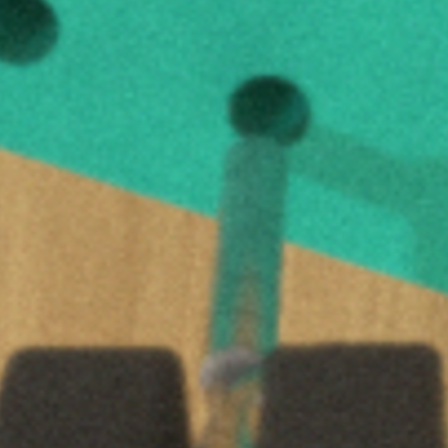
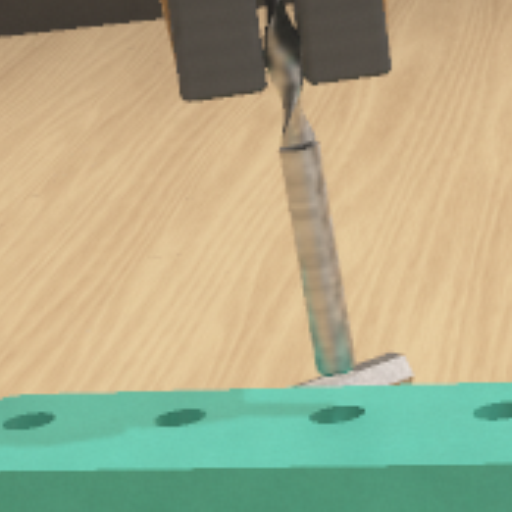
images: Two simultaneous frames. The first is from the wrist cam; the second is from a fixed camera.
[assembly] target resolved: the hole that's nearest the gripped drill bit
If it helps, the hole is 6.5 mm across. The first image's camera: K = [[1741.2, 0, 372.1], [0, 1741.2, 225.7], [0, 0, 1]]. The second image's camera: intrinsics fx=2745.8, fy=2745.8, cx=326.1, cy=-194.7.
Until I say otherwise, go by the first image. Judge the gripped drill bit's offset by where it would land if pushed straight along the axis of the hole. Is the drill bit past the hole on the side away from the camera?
Yes
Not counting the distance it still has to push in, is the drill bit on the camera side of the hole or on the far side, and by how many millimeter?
On the far side, 1.6 mm.
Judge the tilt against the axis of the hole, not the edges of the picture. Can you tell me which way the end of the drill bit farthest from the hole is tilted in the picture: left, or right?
Right
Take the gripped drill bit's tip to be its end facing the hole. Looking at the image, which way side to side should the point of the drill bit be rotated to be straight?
Right
